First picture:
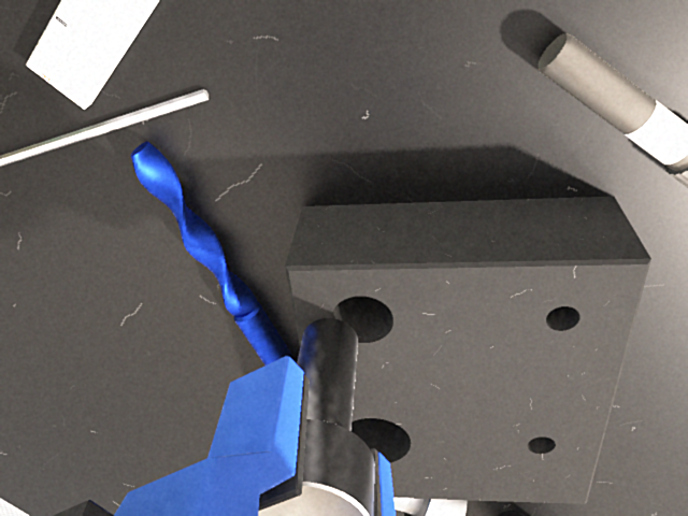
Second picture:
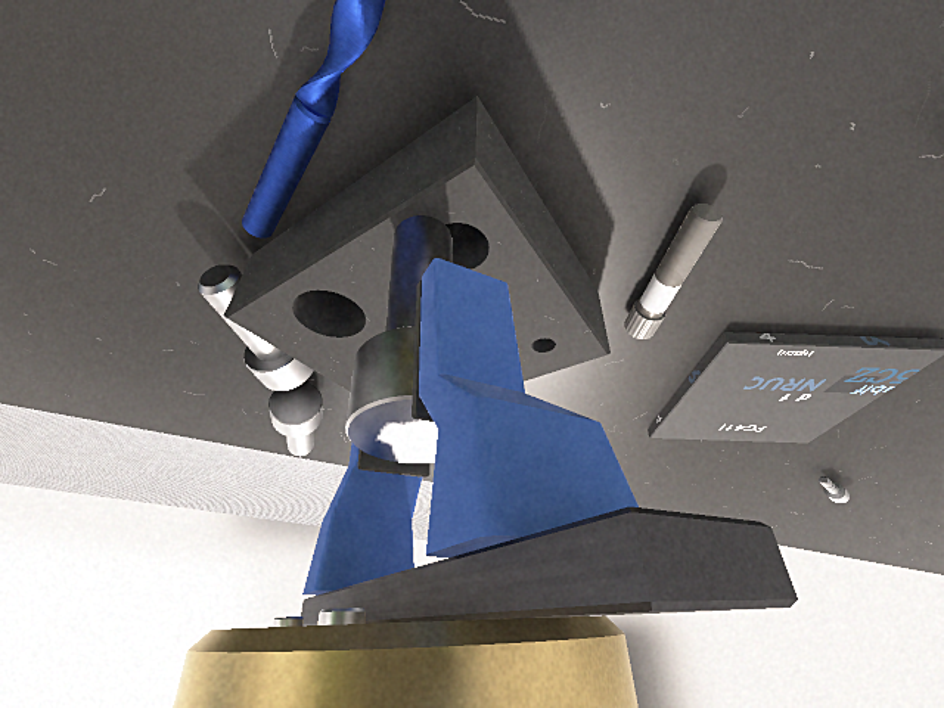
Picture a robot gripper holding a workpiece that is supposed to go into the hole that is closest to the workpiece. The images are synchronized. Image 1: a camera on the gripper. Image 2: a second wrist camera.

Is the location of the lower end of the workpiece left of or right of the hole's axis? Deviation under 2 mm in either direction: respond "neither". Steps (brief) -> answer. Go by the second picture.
Tip at (422, 235), hole at (458, 248)
Gap along the axis ≈ 0.6 mm
Pushed straight in, it lands at (423, 234)
Its miss has a component of 36.7 px left
Scale that way ≈ 3.65 px/mm
Offset = 36.7 / 3.65 = 10.1 mm
Answer: Left

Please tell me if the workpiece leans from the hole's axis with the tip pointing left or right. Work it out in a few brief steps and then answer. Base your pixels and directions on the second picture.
Tip at (422, 235)
50 mm back along its center line: (419, 392)
If it were straight, that would be at (400, 395)
The difference has a component of 18.9 px right
At about 4.98 px/mm, that's 18.9 / 4.98 = 3.8 mm
Its rear end leans asin(3.8 / 50) = 4° that way, so its tip points left
Answer: Left

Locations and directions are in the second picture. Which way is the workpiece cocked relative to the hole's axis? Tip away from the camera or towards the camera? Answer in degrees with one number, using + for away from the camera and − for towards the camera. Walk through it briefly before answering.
If it were straight, the workpiece would be seen about 39° from end-on
It's seen about 38° from end-on
Its rear end leans 39 - 38 = 1° towards the camera, so its tip points away from the camera
Answer: 1

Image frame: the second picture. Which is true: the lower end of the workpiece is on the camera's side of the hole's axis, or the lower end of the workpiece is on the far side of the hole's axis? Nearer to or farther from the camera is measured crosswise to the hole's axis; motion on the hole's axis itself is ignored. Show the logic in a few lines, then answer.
The second picture: tip at (422, 235), hole at (458, 248)
The first picture: tip at (330, 336), hole at (362, 320)
Let g be the gap along the axis, d the offset away from the second picture's camera, and s the offset to the right in the second picture
s ≈ -10.1 mm
In the second picture it looks -2.7 mm out along the axis: 0.65 g + 0.76 d + 0.05 s = -2.7
In the first picture it looks -8.4 mm across the axis (right is positive): 0.84 d + 0.55 s = -8.4
Solving: g = 0.6 mm, d = -3.4 mm
Answer: Camera's side
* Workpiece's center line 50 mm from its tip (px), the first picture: (309, 487)
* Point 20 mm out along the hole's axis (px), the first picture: (357, 374)
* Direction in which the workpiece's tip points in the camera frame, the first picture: [0.07, -0.51, 0.86]
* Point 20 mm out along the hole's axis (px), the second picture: (455, 301)
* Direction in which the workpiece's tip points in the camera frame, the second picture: [-0.05, -0.80, 0.60]
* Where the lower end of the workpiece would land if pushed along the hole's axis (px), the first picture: (331, 334)
